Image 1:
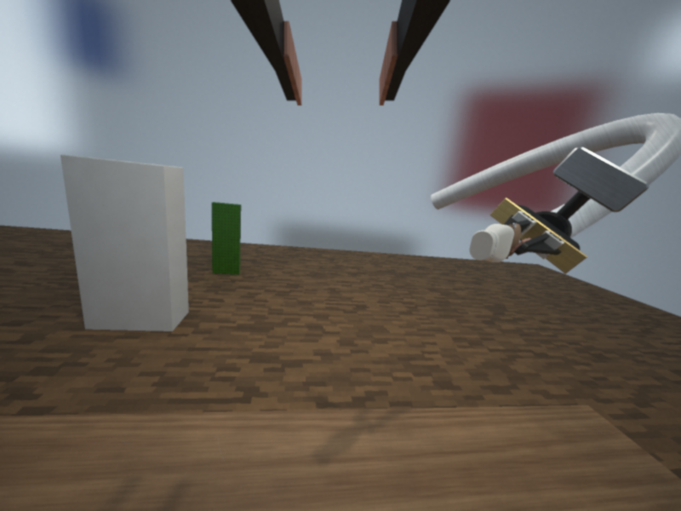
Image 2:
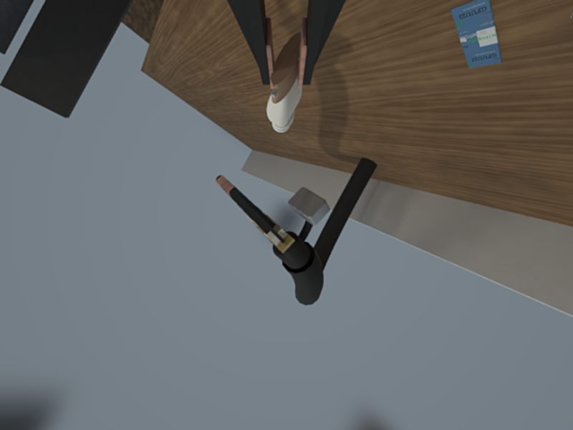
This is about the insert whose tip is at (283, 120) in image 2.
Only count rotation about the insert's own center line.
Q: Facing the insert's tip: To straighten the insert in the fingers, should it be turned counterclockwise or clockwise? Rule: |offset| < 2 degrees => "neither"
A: clockwise
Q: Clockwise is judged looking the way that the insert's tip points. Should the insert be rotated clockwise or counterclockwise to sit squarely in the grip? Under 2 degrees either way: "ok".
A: counterclockwise
